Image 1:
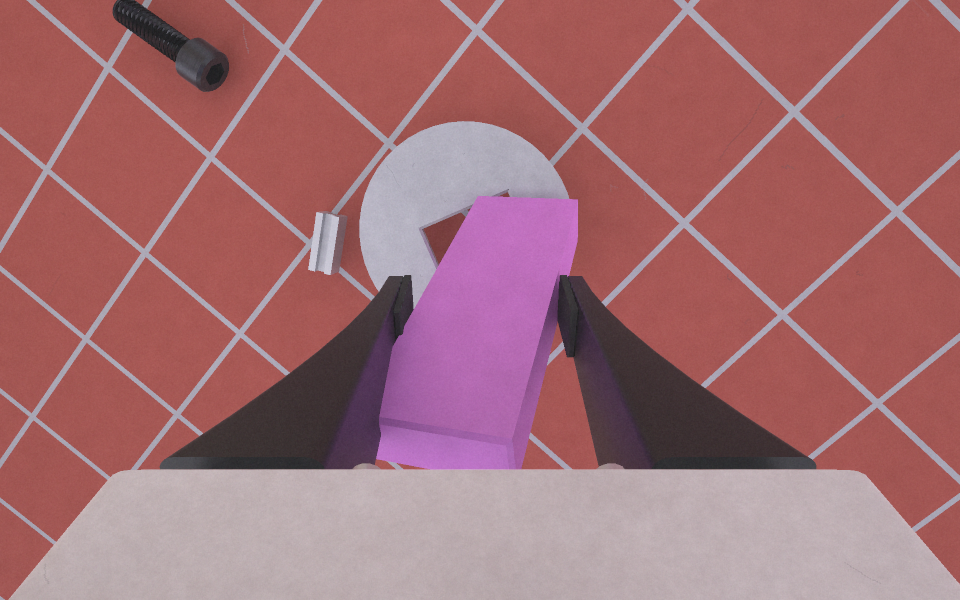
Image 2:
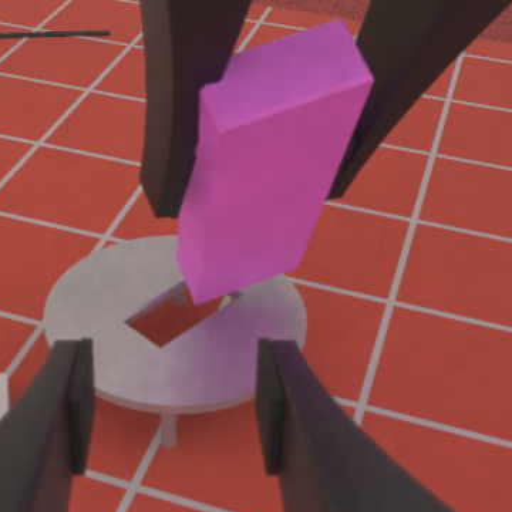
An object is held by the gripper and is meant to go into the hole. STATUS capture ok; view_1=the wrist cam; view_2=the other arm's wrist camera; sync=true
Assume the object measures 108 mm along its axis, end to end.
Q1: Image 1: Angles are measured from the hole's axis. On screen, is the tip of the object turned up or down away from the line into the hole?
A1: up
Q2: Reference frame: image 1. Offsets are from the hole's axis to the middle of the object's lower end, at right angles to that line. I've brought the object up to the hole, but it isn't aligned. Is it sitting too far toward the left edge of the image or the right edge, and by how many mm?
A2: The right edge, 22 mm
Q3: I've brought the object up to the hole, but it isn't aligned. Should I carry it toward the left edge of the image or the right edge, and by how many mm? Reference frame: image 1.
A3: The left edge, 22 mm
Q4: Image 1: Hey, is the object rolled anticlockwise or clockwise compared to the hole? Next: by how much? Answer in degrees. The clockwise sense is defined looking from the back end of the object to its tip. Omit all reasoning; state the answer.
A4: 22° clockwise
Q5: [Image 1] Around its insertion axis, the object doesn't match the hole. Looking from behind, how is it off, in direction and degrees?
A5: Clockwise by 22°
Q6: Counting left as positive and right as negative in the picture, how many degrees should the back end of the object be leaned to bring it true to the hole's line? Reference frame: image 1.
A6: -10°
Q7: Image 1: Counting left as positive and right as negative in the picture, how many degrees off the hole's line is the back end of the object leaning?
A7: 10°
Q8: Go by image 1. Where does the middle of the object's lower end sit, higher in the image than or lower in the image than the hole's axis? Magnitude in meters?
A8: 0.006 m higher
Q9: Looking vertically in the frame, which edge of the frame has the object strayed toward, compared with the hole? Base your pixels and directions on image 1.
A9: The top edge
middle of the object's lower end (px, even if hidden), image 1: [528, 216]
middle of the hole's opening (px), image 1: [472, 231]
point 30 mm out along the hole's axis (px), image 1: [461, 238]
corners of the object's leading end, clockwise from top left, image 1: [482, 197], [575, 200], [575, 236], [486, 231]
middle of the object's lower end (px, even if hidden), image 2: [236, 265]
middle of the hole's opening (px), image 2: [182, 306]
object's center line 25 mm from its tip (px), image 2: [244, 233]
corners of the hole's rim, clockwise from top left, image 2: [122, 319], [202, 271], [240, 294], [160, 345]
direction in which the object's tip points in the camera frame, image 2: [-0.02, 0.27, 0.96]
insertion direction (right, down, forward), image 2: [-0.02, 0.71, 0.70]
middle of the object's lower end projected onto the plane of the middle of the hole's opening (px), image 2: [235, 281]
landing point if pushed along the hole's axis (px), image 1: [528, 215]
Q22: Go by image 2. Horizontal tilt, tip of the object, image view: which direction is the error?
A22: Left
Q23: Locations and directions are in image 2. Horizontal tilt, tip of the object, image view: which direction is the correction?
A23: Right
